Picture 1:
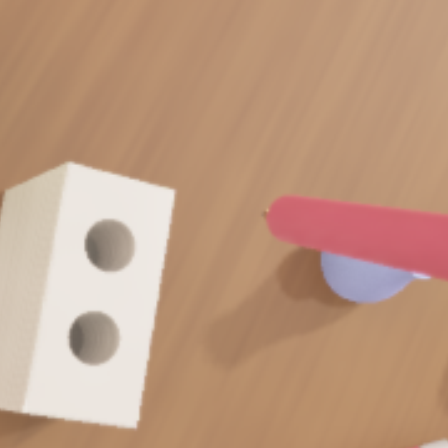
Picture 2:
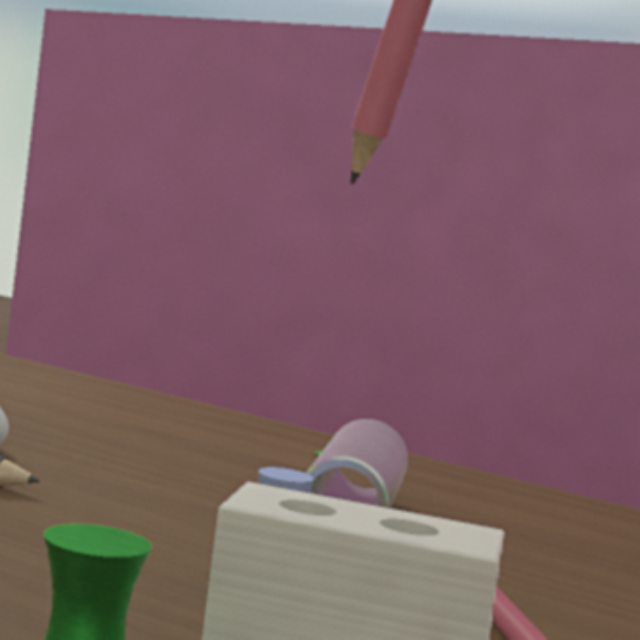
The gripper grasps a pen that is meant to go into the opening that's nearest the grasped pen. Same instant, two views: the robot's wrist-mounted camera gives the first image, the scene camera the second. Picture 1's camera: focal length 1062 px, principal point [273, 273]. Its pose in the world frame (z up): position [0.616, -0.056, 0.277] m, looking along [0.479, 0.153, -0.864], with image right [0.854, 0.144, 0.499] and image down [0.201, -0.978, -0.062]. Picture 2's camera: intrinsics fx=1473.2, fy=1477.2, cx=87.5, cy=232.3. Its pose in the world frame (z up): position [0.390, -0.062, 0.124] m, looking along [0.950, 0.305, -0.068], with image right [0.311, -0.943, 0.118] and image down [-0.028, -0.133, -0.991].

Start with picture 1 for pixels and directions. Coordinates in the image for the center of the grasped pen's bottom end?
[264, 214]

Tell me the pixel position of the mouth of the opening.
[110, 245]

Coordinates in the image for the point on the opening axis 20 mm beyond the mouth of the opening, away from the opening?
[145, 237]

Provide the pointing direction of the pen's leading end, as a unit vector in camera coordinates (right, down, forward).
[-0.35, -0.11, 0.93]

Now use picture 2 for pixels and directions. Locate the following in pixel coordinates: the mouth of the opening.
[307, 507]

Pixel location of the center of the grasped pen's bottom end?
[352, 184]

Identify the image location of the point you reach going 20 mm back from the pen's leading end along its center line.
[382, 92]

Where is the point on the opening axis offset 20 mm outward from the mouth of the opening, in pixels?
[320, 414]

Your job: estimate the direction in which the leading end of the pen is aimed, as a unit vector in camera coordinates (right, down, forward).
[-0.27, 0.93, 0.24]

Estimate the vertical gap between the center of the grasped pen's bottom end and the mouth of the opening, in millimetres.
68.8 mm

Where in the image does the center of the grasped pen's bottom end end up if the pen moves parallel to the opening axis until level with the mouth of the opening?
[309, 506]

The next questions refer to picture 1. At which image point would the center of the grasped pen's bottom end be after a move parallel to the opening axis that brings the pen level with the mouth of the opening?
[115, 247]

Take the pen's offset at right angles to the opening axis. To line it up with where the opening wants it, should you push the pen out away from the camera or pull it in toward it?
Pull in

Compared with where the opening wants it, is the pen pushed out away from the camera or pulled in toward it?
Pushed out

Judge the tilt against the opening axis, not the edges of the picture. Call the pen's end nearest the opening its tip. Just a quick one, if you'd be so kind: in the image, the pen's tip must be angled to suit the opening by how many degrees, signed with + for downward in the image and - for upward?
+7.7°

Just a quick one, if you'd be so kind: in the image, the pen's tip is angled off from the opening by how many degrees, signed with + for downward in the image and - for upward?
-7.7°

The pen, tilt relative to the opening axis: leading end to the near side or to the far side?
Far side
